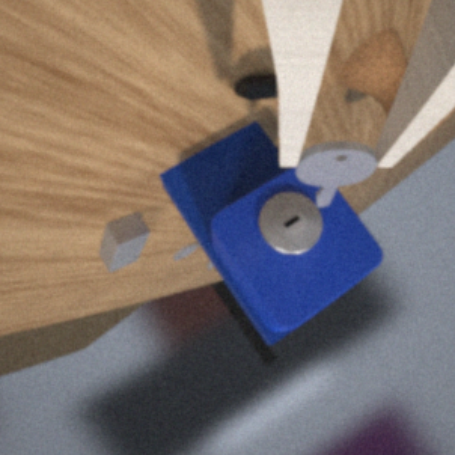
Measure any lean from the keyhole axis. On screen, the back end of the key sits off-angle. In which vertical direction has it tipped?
Up
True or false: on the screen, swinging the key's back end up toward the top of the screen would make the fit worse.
True
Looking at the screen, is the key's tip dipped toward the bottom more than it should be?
Yes
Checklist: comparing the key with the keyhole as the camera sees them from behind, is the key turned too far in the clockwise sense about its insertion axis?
Yes
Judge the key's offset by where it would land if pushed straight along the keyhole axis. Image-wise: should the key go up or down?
Down
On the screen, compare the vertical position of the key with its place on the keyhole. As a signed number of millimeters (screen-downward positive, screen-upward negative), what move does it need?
+4.4 mm
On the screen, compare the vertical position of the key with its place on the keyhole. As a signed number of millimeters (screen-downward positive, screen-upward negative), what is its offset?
-4.4 mm
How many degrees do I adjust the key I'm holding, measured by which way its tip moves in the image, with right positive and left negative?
-5°
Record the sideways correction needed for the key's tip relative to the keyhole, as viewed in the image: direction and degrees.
Left, 5°
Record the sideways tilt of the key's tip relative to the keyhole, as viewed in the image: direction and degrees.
Right, 5°
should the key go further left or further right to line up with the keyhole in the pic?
further left
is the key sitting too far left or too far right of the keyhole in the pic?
too far right
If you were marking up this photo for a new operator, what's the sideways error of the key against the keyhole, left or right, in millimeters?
Right, 10.2 mm
